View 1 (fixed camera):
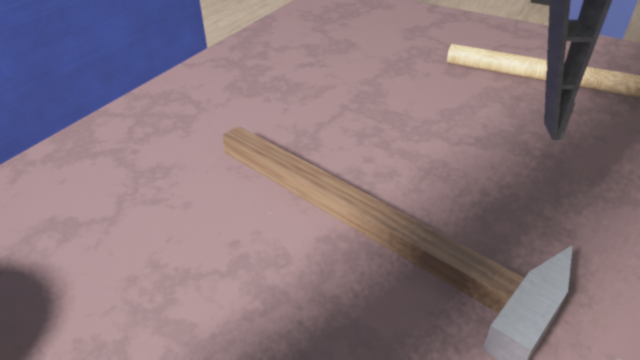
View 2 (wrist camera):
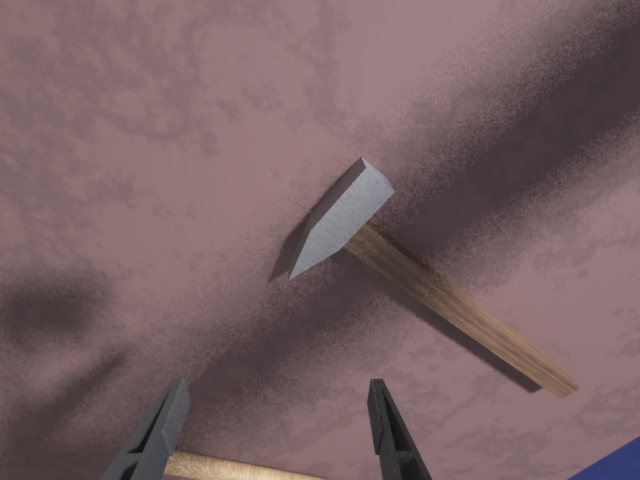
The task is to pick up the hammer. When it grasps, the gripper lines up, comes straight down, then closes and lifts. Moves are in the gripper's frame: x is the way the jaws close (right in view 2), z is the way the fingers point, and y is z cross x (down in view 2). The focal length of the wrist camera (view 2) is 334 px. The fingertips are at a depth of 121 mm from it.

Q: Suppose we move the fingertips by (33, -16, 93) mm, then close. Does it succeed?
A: Yes.

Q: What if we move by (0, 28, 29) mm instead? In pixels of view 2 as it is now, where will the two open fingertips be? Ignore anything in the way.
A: (217, 376) and (353, 376)

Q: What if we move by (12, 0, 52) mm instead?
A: (245, 297) and (375, 298)

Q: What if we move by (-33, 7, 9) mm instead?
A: (111, 382) and (280, 382)

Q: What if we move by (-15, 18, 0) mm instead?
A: (155, 422) and (325, 421)
